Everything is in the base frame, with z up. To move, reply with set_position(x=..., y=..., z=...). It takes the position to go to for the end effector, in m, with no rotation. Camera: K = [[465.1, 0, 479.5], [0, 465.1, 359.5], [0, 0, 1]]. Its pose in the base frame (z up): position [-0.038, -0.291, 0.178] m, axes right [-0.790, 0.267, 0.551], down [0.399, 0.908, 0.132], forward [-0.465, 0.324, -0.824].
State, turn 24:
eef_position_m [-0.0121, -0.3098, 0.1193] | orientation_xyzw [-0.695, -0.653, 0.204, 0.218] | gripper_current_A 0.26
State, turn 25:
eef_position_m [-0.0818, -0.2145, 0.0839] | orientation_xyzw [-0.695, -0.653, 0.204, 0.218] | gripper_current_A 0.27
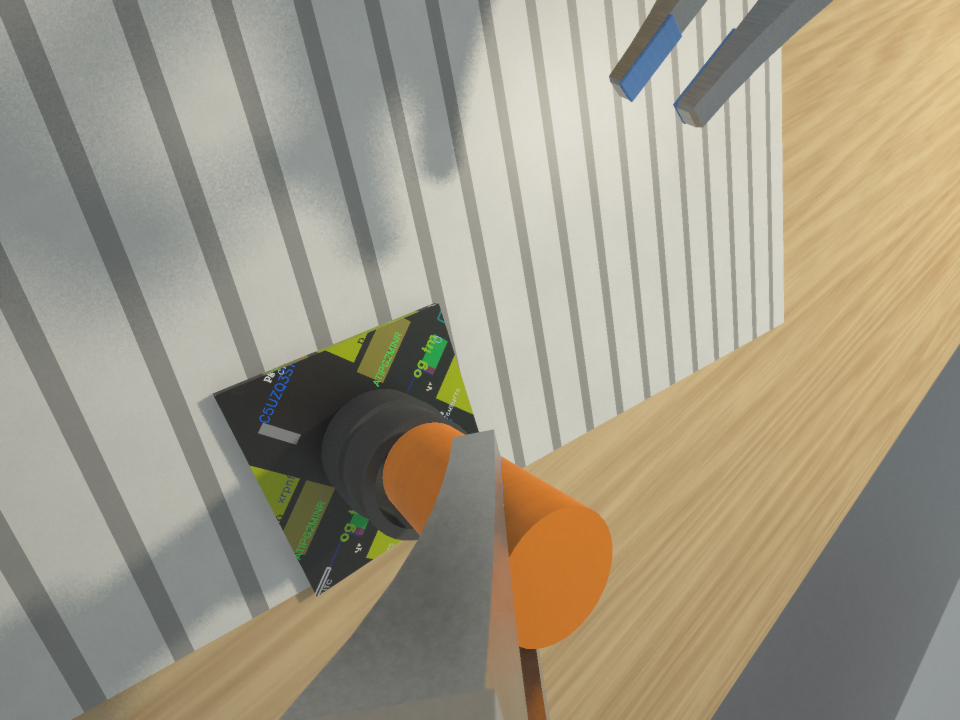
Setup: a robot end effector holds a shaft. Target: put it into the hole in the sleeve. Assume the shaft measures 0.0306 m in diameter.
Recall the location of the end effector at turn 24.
[-0.0121, -0.3098, 0.1193]
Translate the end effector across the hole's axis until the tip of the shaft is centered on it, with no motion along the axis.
set_position(x=-0.0810, y=-0.2088, z=0.0839)
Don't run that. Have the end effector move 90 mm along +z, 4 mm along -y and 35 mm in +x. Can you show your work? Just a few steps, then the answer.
Now at [-0.0818, -0.2145, 0.0839]
Move by [0.0350, -0.0040, 0.0900]
x: -0.0818 + 0.0350 = -0.0468
y: -0.2145 - 0.0040 = -0.2185
z: 0.0839 + 0.0900 = 0.1739
Answer: set_position(x=-0.0468, y=-0.2185, z=0.1739)
